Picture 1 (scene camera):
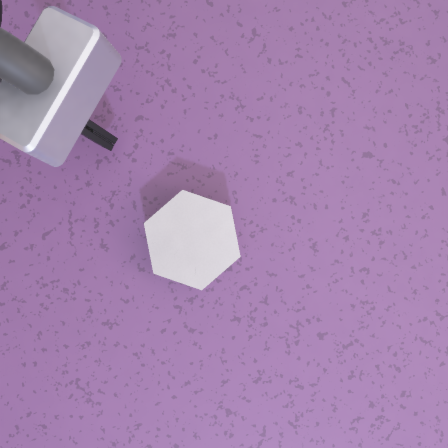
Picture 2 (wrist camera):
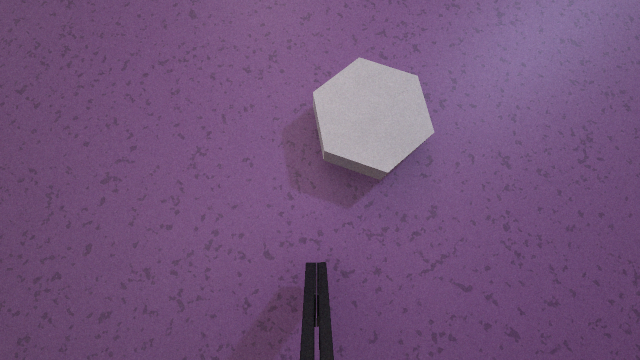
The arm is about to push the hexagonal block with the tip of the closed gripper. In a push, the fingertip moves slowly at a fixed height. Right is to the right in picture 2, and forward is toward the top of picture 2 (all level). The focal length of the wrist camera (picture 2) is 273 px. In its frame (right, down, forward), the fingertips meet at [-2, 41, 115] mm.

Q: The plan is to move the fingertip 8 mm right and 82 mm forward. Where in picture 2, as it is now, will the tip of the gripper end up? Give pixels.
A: [332, 101]

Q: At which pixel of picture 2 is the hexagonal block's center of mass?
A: [369, 118]

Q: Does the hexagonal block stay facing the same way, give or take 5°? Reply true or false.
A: false

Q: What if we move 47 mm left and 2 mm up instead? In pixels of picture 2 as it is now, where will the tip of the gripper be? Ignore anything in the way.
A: [202, 277]

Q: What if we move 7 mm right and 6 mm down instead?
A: [332, 274]

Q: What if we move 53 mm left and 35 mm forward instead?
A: [198, 194]
